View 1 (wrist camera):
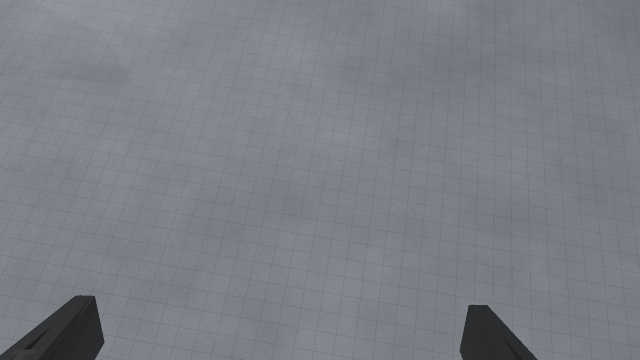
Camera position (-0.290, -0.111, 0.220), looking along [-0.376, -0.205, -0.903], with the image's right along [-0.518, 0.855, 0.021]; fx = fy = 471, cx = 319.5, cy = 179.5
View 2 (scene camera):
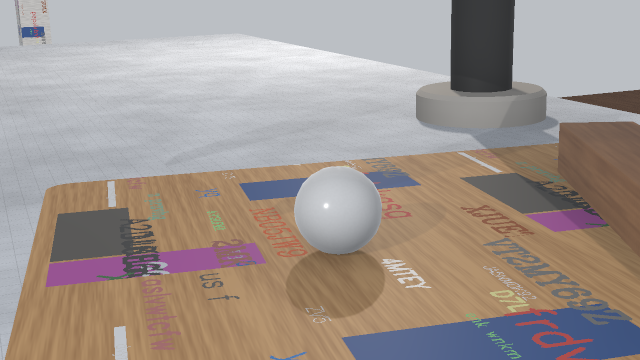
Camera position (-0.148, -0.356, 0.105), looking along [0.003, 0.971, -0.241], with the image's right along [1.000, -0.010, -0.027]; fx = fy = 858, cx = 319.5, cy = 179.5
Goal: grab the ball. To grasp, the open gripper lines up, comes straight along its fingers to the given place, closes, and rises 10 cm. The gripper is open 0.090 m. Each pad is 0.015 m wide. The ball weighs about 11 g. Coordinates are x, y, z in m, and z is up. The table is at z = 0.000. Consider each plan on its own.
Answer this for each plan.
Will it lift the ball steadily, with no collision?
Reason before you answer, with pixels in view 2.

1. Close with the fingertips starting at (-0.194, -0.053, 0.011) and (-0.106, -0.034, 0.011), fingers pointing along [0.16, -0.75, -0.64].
Open fingertips: (194, 232) and (425, 211)
Their height above the table: 0.011 m
Way in: clear.
The fingers overlap it by 0.016 m from their tips.
Width at the pads: 0.032 m
Once gripped, the pads press on it head-on.
Weight: about 11 g
Center of mass: (338, 210)
The pads can hold that.
Answer: Yes

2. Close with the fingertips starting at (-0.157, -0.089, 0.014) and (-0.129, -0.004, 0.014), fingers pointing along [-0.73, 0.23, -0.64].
Open fingertips: (291, 254) and (361, 186)
Their height above the table: 0.014 m
Way in: clear.
The fingers overlap it by 0.020 m from their tips.
Width at the pads: 0.032 m
Once gripped, the pads press on it head-on.
Weight: about 11 g
Center of mass: (338, 210)
The pads can hold that.
Answer: Yes
